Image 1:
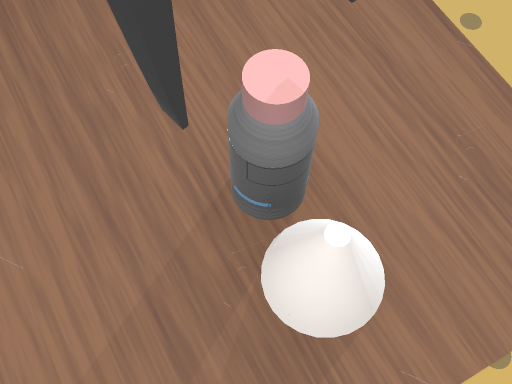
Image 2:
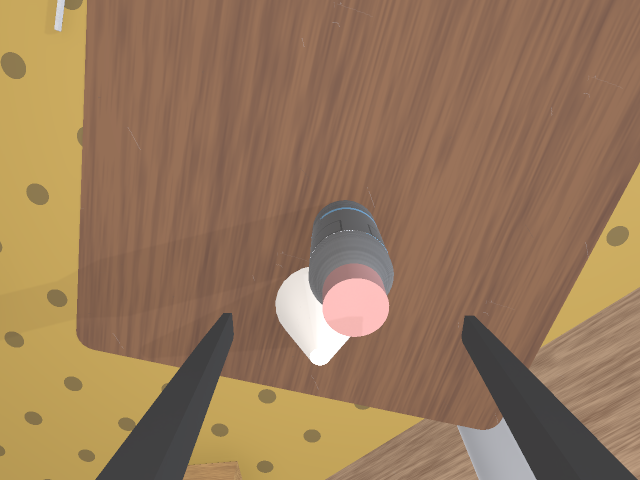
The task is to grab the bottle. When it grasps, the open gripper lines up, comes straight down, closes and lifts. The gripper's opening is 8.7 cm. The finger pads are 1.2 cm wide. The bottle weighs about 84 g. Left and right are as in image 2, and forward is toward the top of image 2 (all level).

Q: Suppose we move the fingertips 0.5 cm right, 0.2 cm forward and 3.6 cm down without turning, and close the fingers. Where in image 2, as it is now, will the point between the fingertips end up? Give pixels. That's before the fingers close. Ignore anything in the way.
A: [354, 277]

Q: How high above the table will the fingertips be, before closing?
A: 7.9 cm

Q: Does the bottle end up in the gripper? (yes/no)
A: yes

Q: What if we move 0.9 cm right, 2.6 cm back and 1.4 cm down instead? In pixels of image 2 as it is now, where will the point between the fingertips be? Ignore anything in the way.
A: [365, 358]

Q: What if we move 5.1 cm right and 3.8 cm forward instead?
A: [498, 230]
